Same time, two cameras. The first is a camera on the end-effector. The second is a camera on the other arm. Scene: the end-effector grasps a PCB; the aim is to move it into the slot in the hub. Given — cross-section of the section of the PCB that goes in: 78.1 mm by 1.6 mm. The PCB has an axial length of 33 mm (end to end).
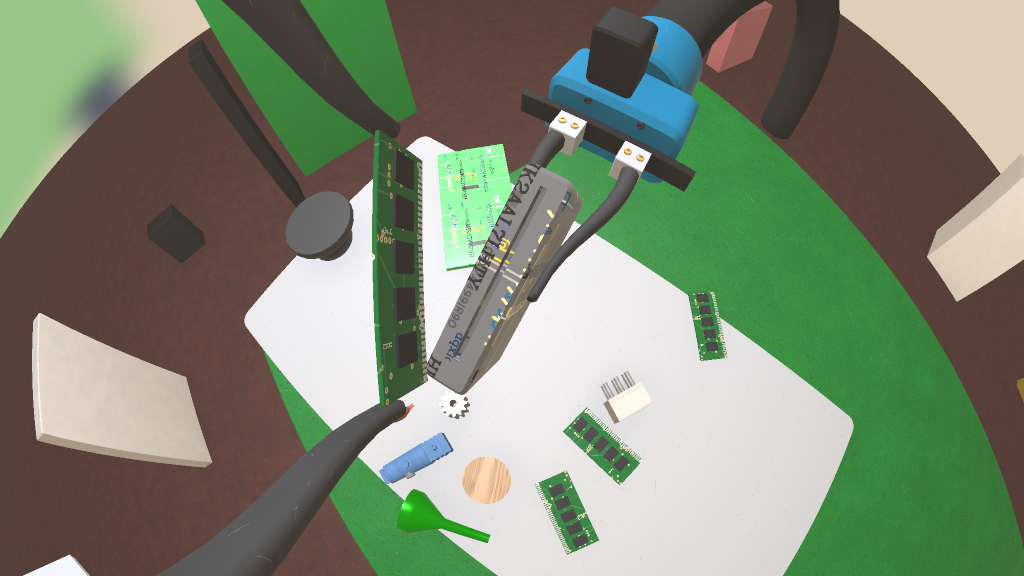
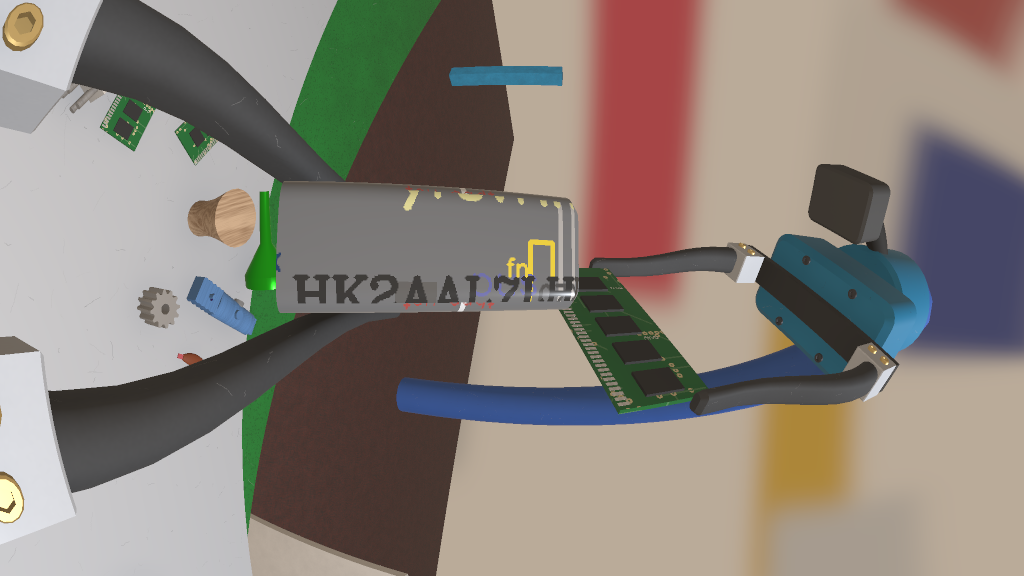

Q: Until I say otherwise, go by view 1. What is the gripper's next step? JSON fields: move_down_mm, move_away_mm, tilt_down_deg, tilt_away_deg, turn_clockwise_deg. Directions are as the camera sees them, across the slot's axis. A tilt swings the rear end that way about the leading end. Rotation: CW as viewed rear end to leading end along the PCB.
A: {"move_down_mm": 8.5, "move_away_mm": -18.4, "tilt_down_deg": 5, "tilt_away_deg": 5, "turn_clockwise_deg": 31}

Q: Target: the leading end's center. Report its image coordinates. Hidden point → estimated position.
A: x=421, y=269

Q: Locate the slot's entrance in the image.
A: x=497, y=278

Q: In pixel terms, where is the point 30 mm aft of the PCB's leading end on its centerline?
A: x=380, y=266

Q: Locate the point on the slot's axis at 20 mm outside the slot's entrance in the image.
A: x=481, y=282

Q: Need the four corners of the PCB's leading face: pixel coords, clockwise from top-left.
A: x=418, y=166, x=422, y=165, x=427, y=376, x=423, y=376

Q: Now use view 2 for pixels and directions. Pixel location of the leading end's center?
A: x=569, y=326

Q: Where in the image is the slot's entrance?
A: x=498, y=263

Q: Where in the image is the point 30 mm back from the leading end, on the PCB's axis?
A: x=644, y=321

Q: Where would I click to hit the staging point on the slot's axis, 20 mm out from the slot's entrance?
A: x=558, y=265

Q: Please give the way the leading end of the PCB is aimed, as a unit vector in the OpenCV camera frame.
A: [-0.96, 0.01, -0.26]

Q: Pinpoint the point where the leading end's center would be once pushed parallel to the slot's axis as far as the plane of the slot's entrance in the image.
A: x=492, y=329

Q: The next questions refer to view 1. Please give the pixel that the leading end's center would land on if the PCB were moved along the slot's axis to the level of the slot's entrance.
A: x=450, y=265
